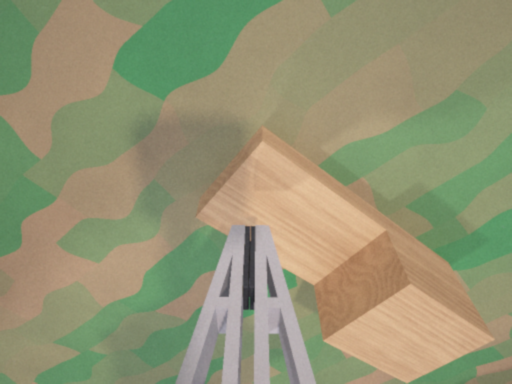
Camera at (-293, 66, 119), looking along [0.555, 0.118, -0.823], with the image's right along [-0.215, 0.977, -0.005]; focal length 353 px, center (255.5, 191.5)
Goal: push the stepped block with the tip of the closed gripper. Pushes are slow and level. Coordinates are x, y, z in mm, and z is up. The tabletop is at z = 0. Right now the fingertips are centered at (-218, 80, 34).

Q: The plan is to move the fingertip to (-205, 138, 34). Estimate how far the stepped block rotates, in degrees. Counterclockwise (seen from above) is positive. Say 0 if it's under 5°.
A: -12
